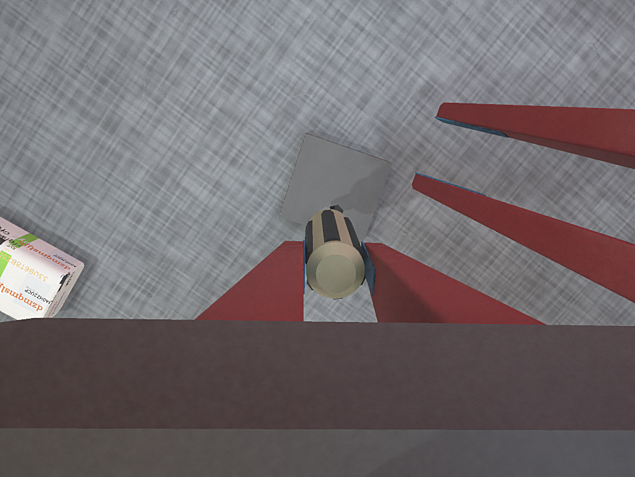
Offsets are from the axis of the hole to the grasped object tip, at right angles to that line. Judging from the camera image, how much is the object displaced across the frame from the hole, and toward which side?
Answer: 5.4 mm toward the left

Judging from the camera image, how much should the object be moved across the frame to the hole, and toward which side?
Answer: 5.4 mm toward the right

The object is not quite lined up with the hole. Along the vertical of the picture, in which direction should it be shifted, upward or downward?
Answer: Downward

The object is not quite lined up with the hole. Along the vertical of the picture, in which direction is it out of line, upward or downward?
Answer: Upward

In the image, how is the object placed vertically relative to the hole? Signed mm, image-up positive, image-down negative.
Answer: +2.0 mm

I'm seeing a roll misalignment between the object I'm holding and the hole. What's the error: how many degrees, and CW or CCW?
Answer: 17° CCW
